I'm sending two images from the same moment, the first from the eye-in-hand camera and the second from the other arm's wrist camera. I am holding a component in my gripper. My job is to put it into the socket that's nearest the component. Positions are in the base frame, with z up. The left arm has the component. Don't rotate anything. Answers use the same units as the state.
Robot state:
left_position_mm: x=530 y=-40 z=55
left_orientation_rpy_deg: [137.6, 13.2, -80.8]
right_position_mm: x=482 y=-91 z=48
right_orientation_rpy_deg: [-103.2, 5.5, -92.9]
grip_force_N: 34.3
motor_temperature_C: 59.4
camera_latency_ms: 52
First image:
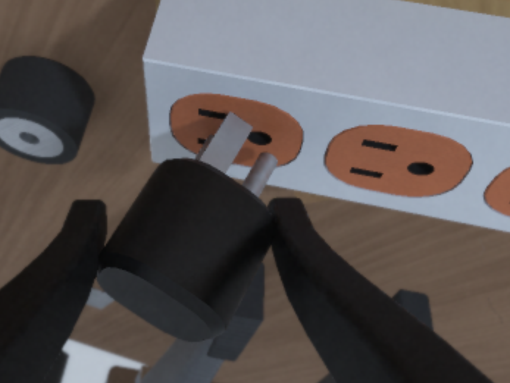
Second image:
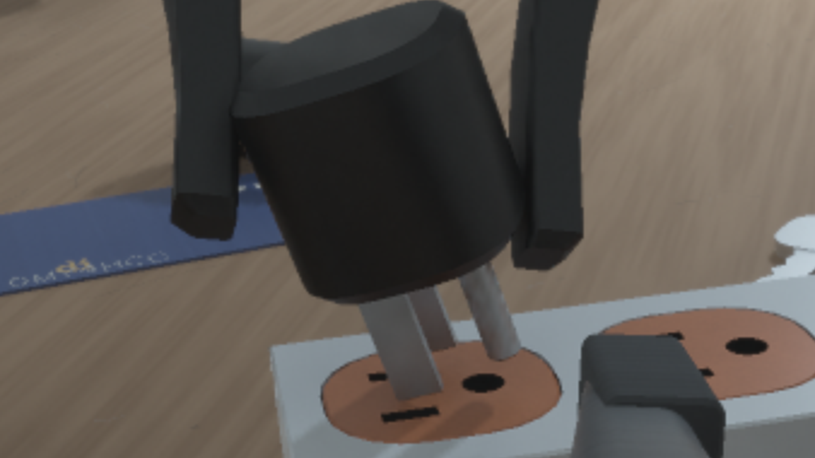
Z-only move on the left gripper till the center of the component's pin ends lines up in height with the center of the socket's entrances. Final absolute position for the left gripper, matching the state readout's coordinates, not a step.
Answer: x=530 y=-40 z=52
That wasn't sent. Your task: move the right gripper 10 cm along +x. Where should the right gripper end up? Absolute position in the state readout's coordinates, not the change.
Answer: x=582 y=-91 z=48
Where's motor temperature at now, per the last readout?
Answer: 59.4 C
